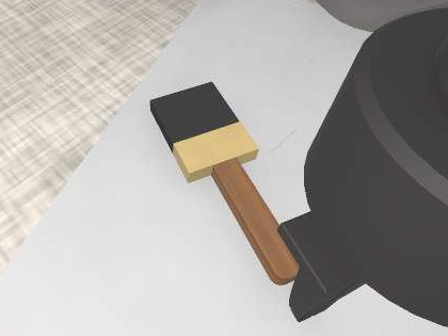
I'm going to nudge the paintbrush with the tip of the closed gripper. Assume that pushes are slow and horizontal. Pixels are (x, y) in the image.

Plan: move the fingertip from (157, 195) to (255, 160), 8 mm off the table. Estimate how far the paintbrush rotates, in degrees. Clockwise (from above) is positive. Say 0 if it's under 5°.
-25
